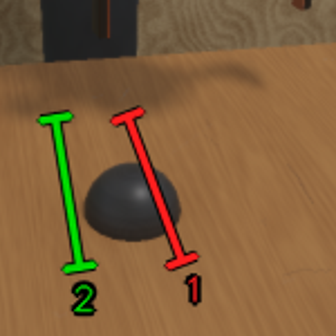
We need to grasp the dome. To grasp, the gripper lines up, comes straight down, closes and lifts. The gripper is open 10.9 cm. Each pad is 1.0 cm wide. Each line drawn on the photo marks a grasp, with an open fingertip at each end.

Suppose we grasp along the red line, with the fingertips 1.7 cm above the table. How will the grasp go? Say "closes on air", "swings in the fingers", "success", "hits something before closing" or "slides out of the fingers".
slides out of the fingers
